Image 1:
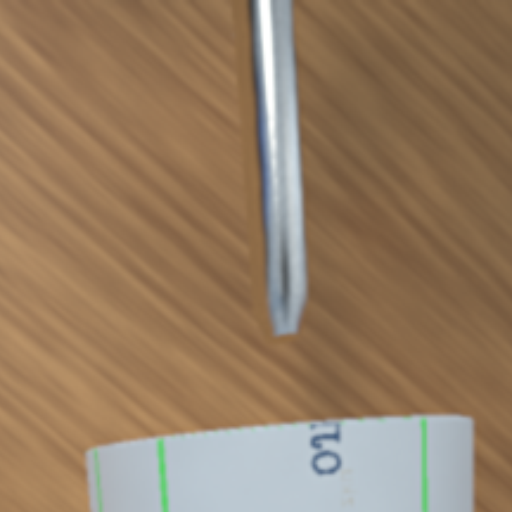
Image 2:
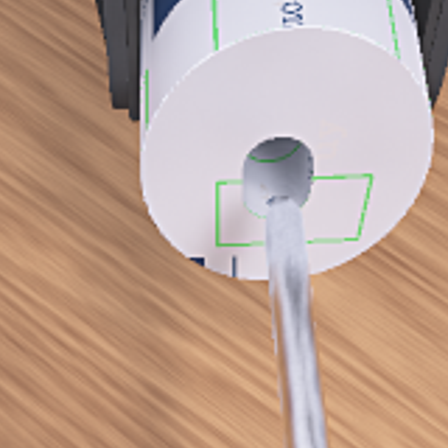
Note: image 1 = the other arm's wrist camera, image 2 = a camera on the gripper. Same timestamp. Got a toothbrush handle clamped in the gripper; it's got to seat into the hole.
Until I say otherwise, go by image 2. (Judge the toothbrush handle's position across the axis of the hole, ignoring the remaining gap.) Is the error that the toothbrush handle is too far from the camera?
No
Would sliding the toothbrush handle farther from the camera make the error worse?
No
